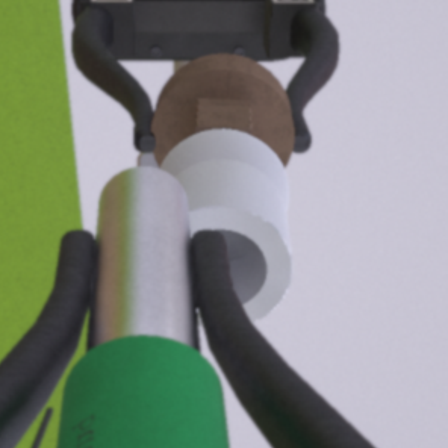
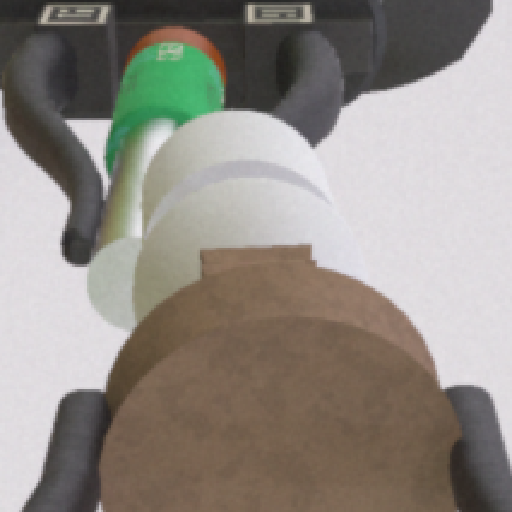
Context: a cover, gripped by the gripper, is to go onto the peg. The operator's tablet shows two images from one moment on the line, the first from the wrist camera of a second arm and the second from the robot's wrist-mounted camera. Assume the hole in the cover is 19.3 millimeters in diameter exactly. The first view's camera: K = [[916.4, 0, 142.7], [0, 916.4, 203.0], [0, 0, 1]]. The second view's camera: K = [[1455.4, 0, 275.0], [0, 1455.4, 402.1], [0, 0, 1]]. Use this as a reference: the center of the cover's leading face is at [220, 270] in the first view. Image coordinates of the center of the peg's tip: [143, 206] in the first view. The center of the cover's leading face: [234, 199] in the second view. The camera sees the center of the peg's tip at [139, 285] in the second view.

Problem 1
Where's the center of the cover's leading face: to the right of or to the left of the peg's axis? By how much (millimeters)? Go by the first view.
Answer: 14.7 mm right
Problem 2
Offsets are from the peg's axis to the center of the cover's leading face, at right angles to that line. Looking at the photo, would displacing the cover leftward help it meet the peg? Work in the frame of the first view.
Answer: Yes
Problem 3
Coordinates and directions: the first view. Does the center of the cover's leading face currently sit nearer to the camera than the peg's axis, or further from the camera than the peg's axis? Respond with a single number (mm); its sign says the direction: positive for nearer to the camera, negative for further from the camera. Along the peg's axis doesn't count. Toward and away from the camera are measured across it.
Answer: -17.1
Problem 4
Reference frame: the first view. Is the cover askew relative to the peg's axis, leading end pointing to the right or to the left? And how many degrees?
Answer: 4° left
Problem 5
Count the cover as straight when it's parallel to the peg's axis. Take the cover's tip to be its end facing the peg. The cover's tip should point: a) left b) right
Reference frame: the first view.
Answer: b
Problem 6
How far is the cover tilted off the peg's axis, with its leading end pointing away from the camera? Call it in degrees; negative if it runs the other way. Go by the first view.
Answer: -2
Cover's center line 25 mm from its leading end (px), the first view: [221, 215]
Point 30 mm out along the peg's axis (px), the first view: [143, 144]
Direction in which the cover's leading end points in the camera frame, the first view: [-0.08, 0.44, -0.89]
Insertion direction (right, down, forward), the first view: [0.00, 0.47, -0.88]
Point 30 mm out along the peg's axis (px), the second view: [124, 373]
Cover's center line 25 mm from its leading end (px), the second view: [245, 261]
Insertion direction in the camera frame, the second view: [-0.01, -0.51, 0.86]
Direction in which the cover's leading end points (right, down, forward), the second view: [-0.09, -0.48, 0.87]
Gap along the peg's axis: 1.4 mm
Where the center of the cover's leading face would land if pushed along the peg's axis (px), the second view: [234, 196]
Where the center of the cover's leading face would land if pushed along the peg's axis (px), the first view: [221, 273]
